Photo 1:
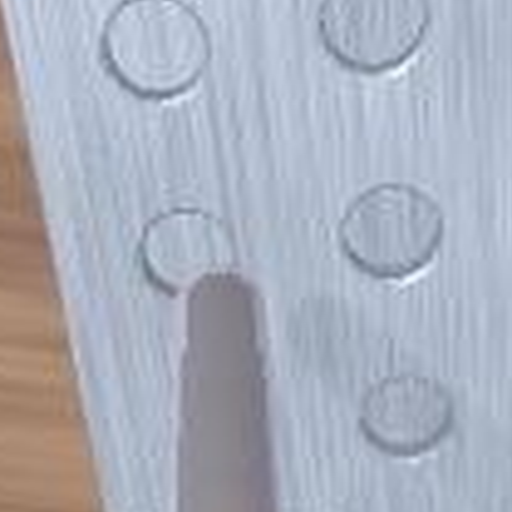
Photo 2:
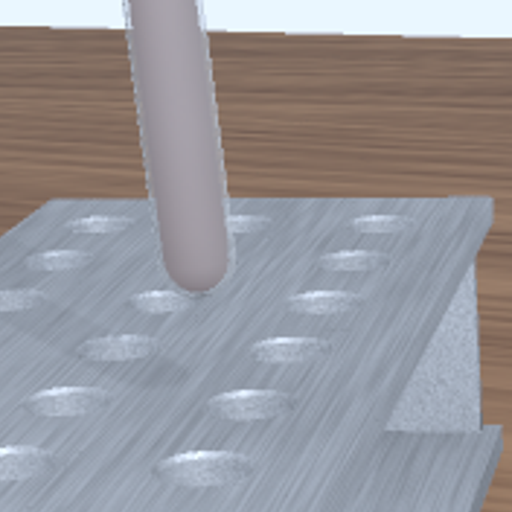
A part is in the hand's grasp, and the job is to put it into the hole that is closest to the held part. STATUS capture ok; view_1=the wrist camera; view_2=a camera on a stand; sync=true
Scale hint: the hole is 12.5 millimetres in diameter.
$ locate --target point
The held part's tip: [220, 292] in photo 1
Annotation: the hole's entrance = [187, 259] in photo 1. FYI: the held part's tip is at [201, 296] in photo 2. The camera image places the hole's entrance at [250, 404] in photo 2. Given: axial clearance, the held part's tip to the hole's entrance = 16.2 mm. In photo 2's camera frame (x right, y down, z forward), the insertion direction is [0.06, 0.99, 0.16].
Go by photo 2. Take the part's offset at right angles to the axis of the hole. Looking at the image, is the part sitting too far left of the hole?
Yes
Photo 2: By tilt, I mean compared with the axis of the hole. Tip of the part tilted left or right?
Right
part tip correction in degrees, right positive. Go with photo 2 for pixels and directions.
-3.9
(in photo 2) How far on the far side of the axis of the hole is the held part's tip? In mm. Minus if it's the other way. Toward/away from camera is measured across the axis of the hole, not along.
-0.3
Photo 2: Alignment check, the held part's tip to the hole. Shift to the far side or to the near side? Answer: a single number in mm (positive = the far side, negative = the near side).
0.3
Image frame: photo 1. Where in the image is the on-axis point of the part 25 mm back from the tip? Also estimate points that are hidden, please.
[222, 382]
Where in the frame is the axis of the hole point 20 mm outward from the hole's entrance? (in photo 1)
[175, 323]
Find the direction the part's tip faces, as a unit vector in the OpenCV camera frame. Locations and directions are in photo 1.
[0.00, -0.55, 0.83]
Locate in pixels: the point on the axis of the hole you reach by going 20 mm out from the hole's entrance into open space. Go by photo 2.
[241, 267]
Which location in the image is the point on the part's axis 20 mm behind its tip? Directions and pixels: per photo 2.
[183, 157]
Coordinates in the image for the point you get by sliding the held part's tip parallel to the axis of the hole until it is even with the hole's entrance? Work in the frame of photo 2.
[208, 407]
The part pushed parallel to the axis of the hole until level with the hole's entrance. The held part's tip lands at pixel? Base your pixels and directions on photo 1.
[227, 242]
